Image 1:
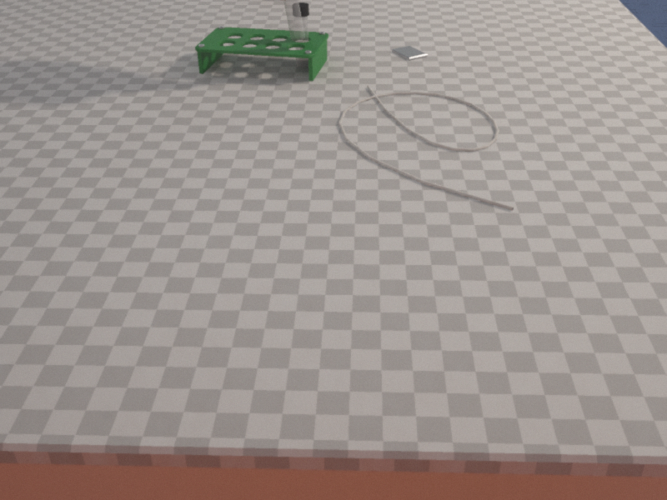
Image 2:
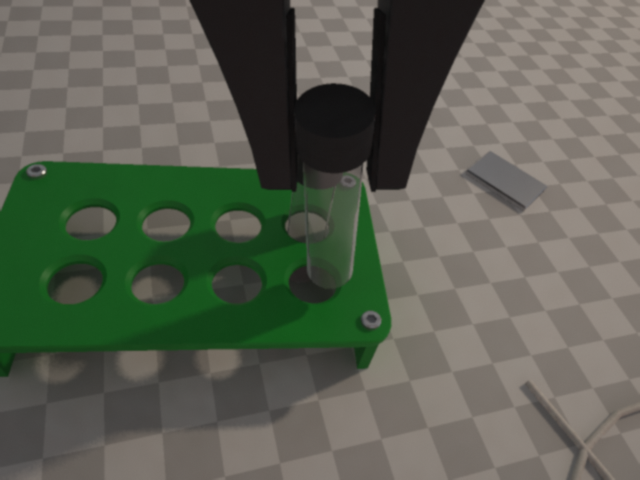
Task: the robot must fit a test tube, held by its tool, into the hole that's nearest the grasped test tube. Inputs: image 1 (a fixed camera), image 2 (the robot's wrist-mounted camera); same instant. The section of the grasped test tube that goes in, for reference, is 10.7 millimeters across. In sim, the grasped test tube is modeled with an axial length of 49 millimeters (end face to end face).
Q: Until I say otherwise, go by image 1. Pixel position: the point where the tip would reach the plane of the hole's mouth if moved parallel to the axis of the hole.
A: (298, 48)
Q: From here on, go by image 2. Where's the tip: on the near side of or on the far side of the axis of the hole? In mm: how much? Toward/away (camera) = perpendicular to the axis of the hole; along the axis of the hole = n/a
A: Near side, 1.5 mm
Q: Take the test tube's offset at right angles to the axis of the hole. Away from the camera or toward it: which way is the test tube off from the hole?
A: toward
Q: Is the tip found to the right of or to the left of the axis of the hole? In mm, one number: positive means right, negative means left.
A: 3.5
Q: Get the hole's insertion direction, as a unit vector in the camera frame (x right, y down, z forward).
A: [-0.13, 0.63, 0.76]
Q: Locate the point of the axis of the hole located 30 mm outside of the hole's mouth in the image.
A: (330, 196)
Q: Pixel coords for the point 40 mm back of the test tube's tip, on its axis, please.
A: (333, 149)
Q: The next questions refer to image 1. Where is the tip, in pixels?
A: (298, 39)
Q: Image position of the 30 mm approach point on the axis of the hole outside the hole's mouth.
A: (294, 8)
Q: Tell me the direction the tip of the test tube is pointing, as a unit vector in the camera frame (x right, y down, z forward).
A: [0.16, 0.80, 0.57]
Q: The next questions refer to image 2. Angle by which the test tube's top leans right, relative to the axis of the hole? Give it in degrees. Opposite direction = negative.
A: -6
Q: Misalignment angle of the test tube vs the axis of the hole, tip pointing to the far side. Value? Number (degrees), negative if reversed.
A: 6
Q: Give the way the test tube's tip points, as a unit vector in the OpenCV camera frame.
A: [0.00, 0.57, 0.82]
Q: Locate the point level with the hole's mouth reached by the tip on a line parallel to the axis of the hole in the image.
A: (325, 287)
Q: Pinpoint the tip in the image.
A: (329, 270)
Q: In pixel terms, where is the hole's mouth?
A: (313, 280)
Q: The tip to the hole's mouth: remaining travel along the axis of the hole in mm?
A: 7.2 mm
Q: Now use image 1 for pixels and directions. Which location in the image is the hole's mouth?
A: (295, 47)
